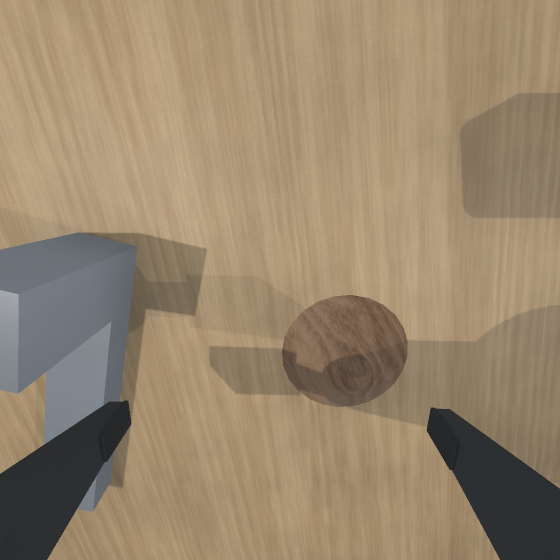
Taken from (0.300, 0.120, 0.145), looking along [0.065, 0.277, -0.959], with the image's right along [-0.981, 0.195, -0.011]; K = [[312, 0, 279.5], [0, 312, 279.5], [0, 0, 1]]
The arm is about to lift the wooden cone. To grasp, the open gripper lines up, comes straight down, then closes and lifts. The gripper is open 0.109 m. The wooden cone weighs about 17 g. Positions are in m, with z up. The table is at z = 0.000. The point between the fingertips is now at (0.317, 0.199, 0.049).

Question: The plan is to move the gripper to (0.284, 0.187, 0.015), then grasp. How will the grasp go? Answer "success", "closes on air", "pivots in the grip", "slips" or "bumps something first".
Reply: closes on air
